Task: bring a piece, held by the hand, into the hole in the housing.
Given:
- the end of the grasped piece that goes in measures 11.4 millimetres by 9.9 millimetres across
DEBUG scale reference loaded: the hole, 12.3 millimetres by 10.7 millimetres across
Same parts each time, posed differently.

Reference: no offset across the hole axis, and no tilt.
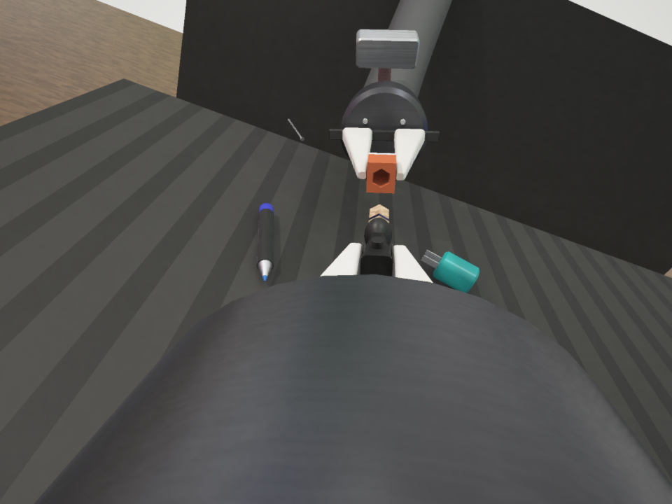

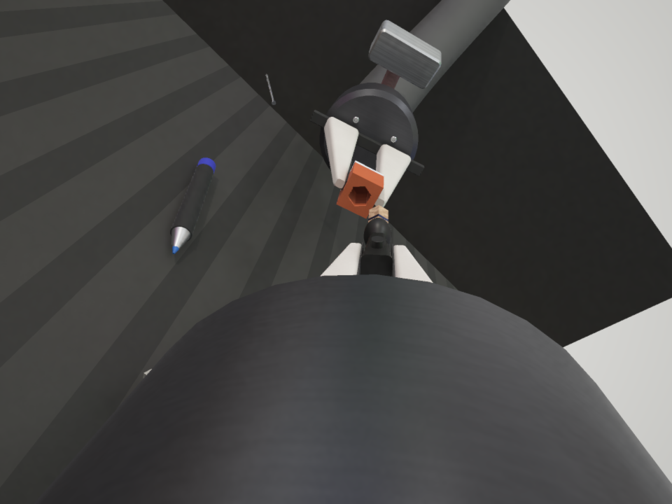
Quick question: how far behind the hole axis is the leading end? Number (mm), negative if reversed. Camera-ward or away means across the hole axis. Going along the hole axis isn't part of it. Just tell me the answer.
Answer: 5.9
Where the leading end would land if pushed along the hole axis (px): x=378, y=207
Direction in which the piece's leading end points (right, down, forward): [0.11, -0.48, 0.87]
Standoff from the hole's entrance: 9.3 mm

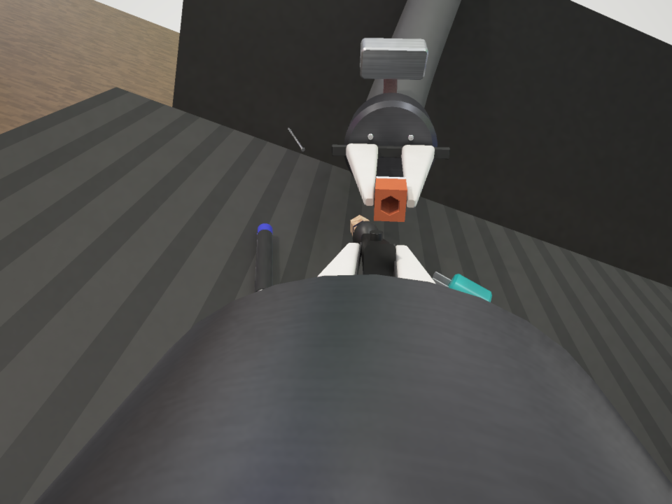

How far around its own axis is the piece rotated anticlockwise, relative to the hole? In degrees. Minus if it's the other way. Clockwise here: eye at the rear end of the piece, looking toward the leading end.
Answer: 0.0
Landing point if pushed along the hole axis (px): x=362, y=204
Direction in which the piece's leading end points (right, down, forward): [-0.08, -0.33, 0.94]
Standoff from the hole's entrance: 28.8 mm

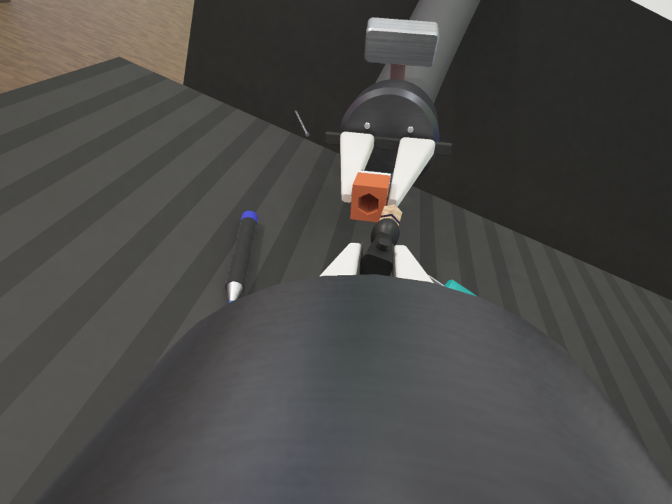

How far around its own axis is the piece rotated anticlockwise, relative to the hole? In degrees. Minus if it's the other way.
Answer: -12.1
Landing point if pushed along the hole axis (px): x=392, y=209
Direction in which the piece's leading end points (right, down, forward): [0.24, -0.49, 0.84]
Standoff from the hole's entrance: 5.0 mm
